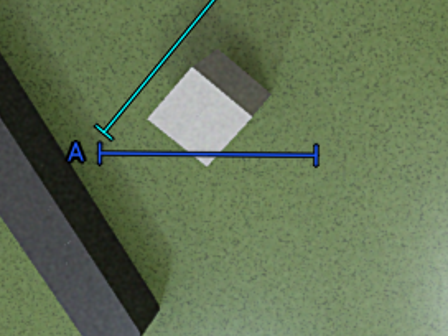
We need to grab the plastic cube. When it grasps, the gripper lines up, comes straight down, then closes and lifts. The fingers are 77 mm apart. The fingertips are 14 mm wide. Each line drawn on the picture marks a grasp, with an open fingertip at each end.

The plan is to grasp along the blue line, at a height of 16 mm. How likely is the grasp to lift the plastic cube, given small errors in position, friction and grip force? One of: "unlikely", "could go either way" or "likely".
unlikely
